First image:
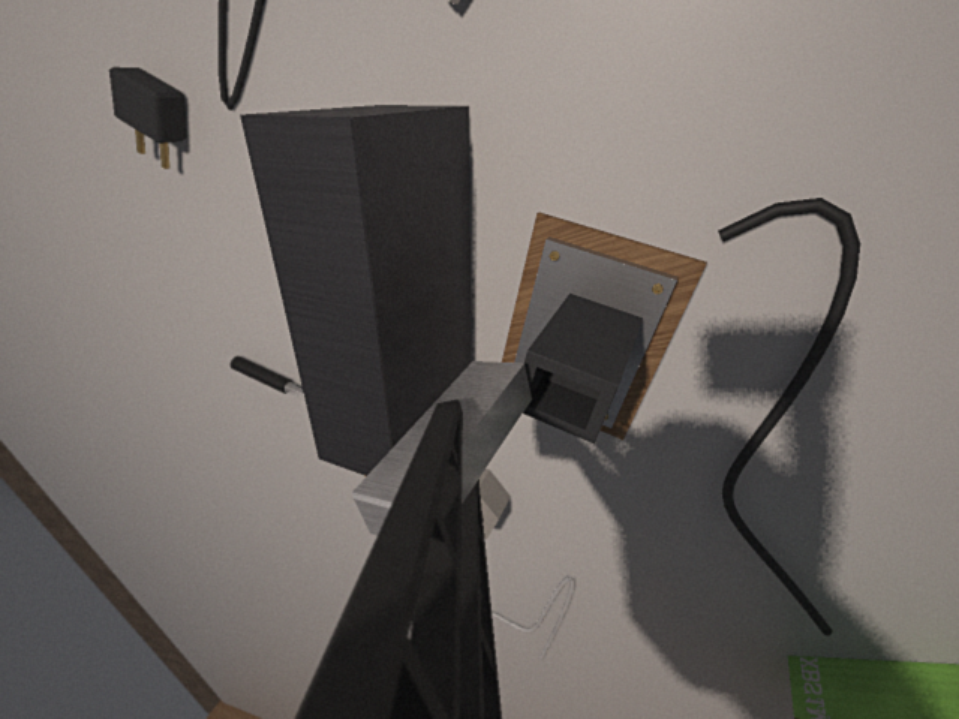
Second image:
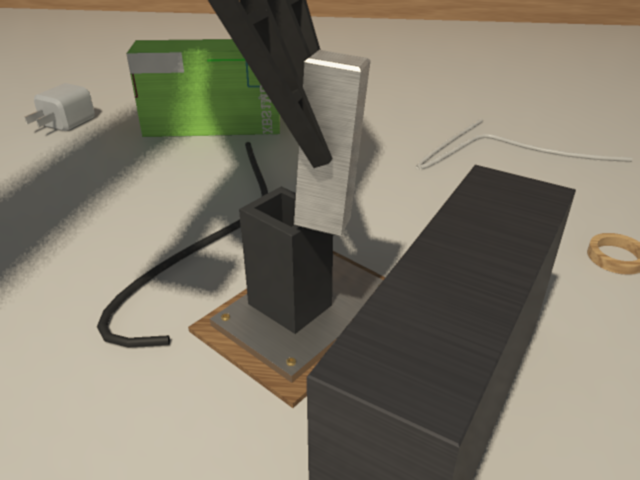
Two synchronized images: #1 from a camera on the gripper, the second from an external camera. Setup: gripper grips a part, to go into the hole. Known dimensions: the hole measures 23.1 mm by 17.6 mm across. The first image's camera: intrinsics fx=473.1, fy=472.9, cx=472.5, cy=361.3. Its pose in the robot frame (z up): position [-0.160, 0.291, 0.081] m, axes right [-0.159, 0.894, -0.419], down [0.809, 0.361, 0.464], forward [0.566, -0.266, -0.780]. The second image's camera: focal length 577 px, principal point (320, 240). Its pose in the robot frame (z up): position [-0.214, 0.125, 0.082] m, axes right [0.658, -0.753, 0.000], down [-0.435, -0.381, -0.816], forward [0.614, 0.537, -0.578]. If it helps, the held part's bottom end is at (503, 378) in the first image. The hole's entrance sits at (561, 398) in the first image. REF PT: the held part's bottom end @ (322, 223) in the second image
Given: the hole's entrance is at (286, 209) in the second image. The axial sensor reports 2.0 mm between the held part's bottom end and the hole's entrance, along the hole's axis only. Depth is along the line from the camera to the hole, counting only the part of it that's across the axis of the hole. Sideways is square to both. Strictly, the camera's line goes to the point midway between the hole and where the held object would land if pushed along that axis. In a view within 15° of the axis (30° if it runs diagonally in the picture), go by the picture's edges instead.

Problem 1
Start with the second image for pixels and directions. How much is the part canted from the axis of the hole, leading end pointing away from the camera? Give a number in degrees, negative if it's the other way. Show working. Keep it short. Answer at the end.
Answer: Leading end at (322, 223)
50 mm back along its center line: (333, 110)
If it were straight, that would be at (323, 111)
The difference has a component of 1.3 px away from the camera
At about 1.07 px/mm, that's 1.3 / 1.07 = 1.2 mm
Its rear end leans asin(1.2 / 50) = 1° that way, so its leading end points towards the camera
Answer: -1
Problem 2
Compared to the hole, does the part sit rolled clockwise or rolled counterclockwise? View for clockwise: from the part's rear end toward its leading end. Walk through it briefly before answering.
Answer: Across its leading end, its midline runs from (302, 218) to (343, 228)
Matched to the hole, that would run from (306, 214) to (339, 232)
So it's rolled about 23° counterclockwise
Answer: Counterclockwise
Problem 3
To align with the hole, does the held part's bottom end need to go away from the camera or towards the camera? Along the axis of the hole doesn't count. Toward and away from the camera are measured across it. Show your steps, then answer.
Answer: The second image: leading end at (322, 223), hole at (286, 209)
The first image: leading end at (503, 378), hole at (561, 398)
Let g be the gap along the axis, d the offset away from the second image's camera, and s the offset to the right in the second image
s ≈ 15.6 mm
In the second image it looks -6.5 mm out along the axis: 0.85 g + 0.53 d - 0.02 s = -6.5
In the first image it looks -21.4 mm across the axis (right is positive): 0.76 d - 0.65 s = -21.4
Solving: g = 2.0 mm, d = -14.8 mm
Answer: Away
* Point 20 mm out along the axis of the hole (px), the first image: (543, 431)
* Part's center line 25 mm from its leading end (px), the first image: (470, 419)
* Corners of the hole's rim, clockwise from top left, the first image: (536, 366), (600, 391), (585, 429), (525, 404)
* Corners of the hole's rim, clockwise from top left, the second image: (253, 207), (281, 192), (318, 210), (291, 227)
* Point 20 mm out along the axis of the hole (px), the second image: (284, 169)
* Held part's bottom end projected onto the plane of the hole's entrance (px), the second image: (322, 227)
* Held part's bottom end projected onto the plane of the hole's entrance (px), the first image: (505, 375)
